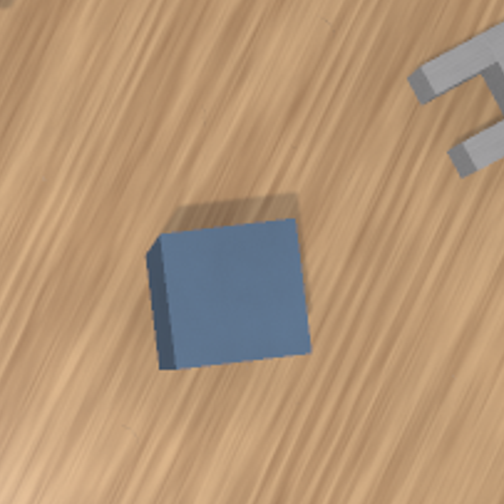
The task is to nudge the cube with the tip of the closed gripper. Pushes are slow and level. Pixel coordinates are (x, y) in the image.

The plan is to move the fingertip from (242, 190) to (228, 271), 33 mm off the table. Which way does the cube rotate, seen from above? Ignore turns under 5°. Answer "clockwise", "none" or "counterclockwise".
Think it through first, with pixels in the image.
In the image, it goes mostly down.
The center of mass is at (222, 300). Projected to the push's height, it's at (226, 298).
The push's line passes through the center of mass.
Pushing down, through the center of mass, slides it with almost no turn.
Answer: none
